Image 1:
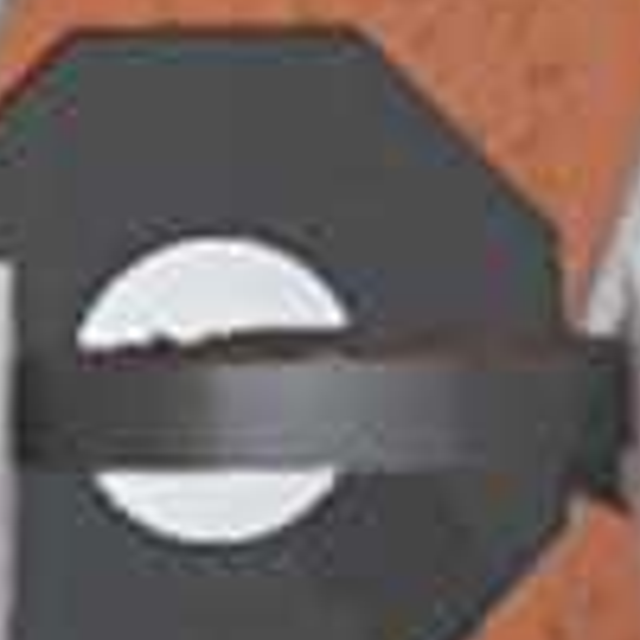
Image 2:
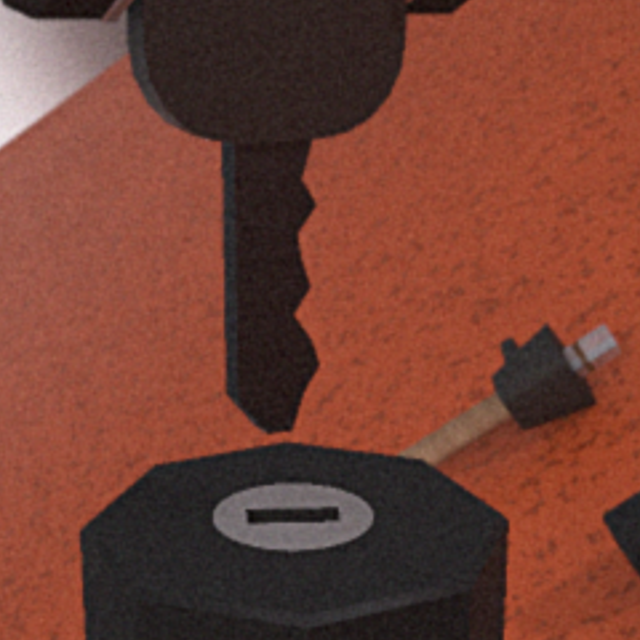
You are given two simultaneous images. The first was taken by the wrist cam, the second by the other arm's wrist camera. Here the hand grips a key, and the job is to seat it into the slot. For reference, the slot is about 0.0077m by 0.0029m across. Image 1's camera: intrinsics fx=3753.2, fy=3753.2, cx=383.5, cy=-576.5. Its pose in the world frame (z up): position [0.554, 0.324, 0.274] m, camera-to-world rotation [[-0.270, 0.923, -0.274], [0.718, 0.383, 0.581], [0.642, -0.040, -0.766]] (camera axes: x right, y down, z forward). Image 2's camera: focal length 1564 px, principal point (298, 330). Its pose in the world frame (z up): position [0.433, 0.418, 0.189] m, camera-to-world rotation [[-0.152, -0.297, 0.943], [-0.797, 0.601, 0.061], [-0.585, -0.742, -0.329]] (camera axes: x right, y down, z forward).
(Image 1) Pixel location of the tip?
(280, 351)

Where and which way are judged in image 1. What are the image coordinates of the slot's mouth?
(217, 389)

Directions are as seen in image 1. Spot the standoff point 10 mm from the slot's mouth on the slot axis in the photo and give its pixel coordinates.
(229, 386)

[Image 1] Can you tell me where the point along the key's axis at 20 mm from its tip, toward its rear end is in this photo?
(301, 376)

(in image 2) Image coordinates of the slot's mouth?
(293, 515)

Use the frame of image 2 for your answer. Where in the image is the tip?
(273, 428)

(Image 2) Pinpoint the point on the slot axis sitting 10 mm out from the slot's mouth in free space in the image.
(292, 401)

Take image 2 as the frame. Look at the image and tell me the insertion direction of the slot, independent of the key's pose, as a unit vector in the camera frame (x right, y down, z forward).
[0.00, 0.95, 0.30]

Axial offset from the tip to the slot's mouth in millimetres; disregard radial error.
9 mm

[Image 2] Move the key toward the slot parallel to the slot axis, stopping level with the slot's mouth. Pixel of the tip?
(274, 527)

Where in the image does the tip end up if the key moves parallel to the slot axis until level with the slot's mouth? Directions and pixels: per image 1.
(268, 355)

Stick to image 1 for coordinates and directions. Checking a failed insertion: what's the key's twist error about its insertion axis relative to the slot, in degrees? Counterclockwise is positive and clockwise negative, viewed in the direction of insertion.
23°

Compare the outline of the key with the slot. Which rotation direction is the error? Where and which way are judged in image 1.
Counterclockwise

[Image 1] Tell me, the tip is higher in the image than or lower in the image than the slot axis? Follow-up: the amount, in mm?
1 mm higher

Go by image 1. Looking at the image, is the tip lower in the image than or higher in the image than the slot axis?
Higher

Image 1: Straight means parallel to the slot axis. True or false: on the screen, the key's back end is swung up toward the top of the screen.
False

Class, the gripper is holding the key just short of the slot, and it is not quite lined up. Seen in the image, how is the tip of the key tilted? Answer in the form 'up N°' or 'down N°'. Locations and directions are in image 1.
up 4°

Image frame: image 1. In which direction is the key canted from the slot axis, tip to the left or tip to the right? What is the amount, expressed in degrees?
2° right

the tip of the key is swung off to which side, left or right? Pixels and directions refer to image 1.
right

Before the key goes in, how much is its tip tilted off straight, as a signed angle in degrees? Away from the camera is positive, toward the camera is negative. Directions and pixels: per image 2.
-4°

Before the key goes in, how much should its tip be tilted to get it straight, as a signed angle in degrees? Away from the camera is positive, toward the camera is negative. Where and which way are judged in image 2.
+4°

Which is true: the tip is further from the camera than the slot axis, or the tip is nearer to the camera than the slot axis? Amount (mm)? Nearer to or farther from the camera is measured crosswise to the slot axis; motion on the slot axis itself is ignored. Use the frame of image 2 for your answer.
2 mm nearer
